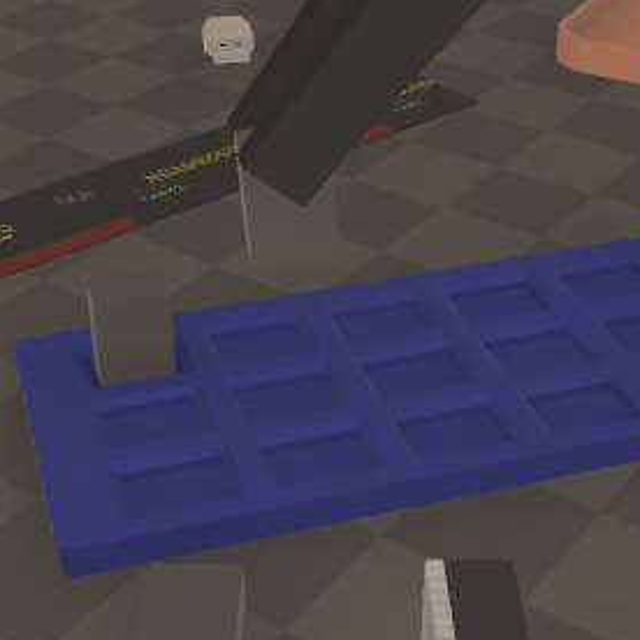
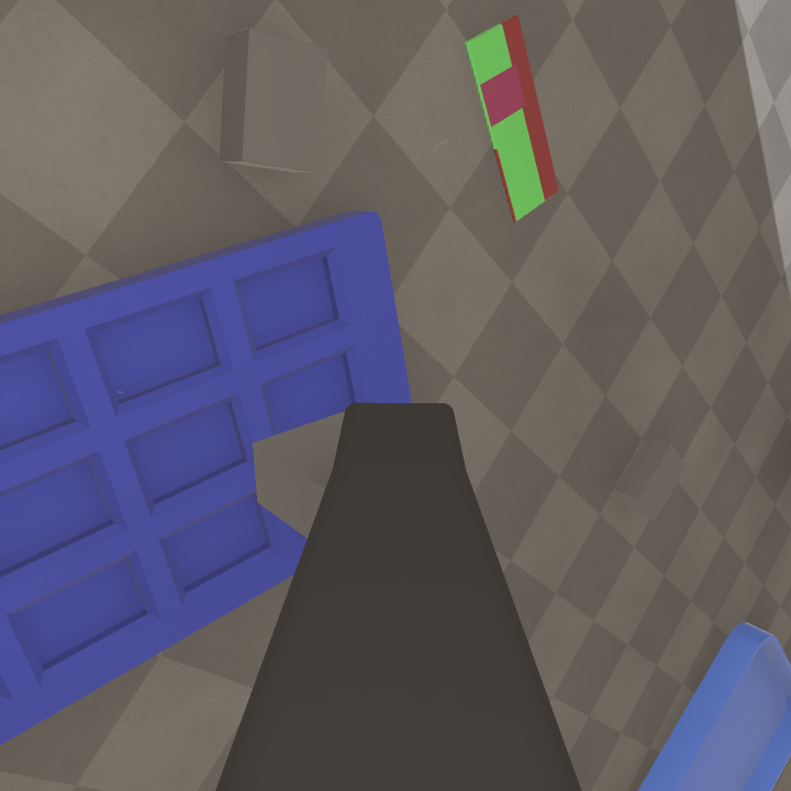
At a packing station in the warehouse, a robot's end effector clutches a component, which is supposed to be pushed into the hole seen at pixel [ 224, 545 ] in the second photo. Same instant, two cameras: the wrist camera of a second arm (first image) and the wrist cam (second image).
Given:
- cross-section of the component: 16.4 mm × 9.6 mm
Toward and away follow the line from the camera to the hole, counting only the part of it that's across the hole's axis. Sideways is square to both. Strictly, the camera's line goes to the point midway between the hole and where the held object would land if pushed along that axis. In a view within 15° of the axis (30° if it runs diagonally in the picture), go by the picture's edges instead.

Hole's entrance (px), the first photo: (260, 337)
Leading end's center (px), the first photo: (292, 247)
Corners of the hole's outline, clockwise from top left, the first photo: (208, 328), (296, 313), (314, 345), (223, 361)
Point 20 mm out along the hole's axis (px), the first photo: (258, 259)
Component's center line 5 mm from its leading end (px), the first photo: (290, 222)
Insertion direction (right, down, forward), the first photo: [0.01, 0.87, 0.50]
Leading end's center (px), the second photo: (301, 454)
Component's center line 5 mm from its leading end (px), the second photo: (321, 466)
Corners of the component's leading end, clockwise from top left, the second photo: (251, 442), (344, 410), (345, 466), (256, 501)
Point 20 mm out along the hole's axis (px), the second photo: (270, 586)
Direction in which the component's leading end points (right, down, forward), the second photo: [-0.66, -0.29, 0.69]
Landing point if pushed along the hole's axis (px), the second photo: (188, 389)
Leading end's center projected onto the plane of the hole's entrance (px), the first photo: (296, 429)
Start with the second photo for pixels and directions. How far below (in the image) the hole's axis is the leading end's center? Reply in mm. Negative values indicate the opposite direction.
-20.2
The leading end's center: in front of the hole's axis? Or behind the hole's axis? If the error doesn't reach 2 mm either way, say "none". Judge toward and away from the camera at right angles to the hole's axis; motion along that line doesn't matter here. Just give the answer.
In front
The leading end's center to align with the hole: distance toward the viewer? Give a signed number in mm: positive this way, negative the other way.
-29.3
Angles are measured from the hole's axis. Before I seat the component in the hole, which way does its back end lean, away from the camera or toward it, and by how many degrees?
Away from the camera, by 6 degrees.
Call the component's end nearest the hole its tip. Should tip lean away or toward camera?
away
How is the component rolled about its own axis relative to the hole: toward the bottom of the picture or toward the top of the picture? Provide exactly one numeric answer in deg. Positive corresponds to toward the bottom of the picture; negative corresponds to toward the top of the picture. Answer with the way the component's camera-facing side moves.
-8
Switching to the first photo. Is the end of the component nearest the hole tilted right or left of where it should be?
right
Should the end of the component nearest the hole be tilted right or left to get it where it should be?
left
